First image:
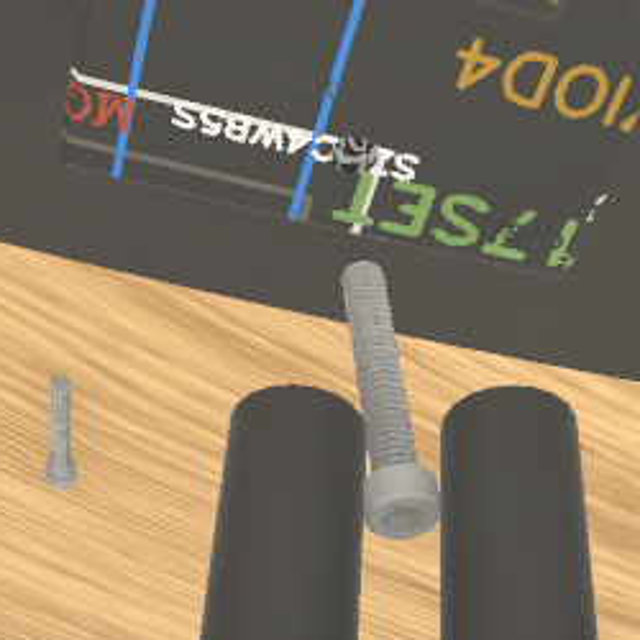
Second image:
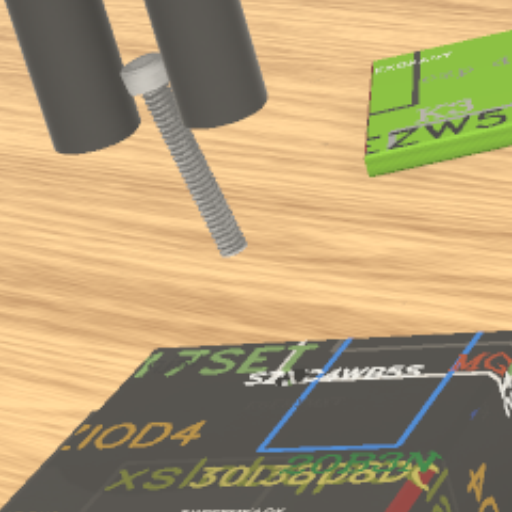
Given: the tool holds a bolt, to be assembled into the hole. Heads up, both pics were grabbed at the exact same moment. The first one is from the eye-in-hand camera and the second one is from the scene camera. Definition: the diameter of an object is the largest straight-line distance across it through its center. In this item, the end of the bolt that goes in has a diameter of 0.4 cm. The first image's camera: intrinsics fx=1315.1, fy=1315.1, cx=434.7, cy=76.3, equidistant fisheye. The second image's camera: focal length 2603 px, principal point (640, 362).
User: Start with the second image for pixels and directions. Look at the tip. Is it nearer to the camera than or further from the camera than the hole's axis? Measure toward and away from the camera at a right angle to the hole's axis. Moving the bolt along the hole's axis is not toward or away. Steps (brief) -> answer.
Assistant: The second image: tip at (234, 250), hole at (292, 375)
The first image: tip at (362, 275), hole at (354, 157)
Let g be the gap along the axis, d the offset away from the second image's camera, and s the offset to the right in the second image
s ≈ -2.4 mm
In the second image it looks 18.1 mm out along the axis: 0.91 g + 0.41 d = 18.1
In the first image it looks 10.9 mm out along the axis: 0.62 g + 0.73 d + 0.28 s = 10.9
Solving: g = 20.6 mm, d = -1.7 mm
So: Nearer
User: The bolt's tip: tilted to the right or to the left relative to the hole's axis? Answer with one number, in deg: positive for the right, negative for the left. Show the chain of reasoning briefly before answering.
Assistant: Tip at (234, 250)
20 mm back along its center line: (169, 118)
If it were straight, that would be at (191, 111)
The difference has a component of 23.7 px to the left
At about 7.82 px/mm, that's 23.7 / 7.82 = 3.0 mm
Its back end leans asin(3.0 / 20) = 9° that way, so its tip points to the right
So: 9
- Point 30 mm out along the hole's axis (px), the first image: (338, 366)
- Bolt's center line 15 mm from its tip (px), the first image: (382, 394)
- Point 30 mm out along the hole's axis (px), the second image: (231, 177)
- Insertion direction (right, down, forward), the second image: [0.21, 0.87, 0.44]
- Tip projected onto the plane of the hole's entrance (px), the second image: (276, 386)
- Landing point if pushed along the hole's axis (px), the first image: (370, 140)
